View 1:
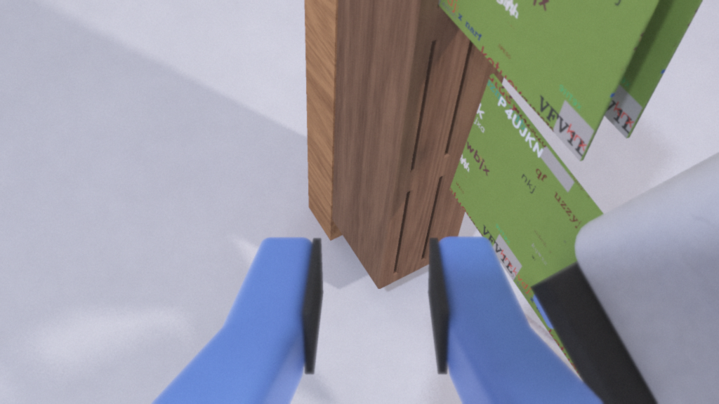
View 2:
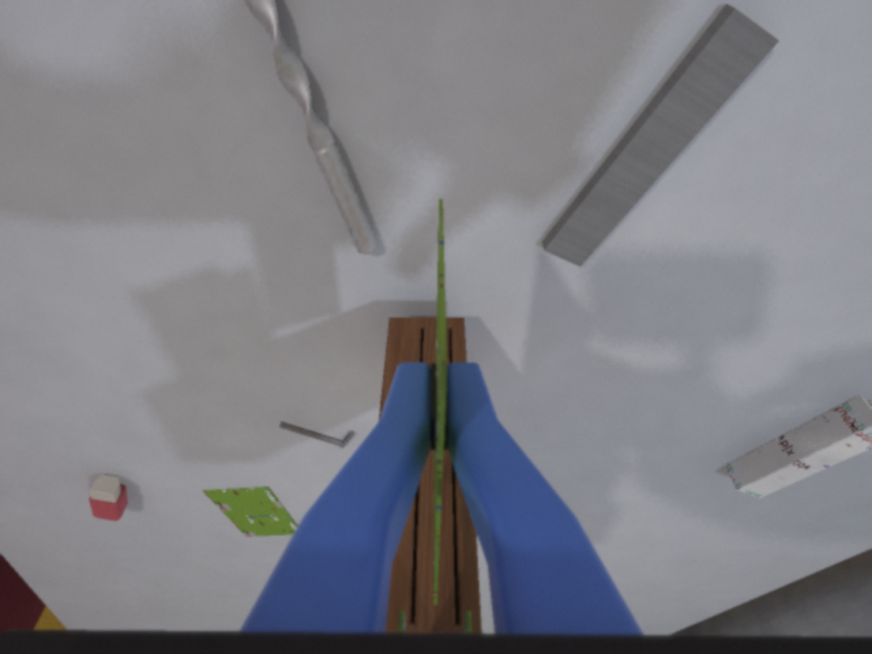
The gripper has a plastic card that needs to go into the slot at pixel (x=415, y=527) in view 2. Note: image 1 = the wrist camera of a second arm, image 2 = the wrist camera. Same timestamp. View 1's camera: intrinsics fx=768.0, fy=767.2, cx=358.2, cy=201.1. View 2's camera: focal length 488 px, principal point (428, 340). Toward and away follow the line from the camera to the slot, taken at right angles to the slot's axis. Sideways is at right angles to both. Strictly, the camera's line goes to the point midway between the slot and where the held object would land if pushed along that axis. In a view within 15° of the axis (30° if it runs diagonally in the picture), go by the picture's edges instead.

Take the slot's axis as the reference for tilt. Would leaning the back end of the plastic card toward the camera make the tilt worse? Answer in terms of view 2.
No
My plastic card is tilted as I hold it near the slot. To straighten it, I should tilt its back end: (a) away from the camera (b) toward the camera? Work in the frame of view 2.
b
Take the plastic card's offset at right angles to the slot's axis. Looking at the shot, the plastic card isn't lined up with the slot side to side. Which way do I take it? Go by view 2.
Left
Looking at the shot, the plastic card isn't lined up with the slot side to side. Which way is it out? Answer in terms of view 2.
Right
